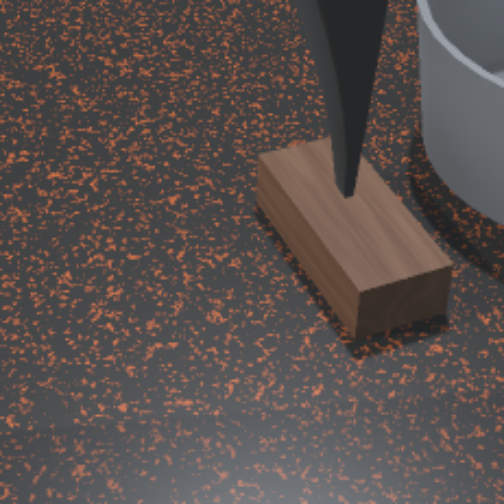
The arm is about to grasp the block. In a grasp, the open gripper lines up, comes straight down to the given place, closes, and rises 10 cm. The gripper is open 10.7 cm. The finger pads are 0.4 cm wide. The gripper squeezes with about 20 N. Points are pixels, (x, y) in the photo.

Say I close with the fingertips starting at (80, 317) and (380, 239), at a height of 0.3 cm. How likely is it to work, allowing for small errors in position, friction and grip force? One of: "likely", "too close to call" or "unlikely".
unlikely
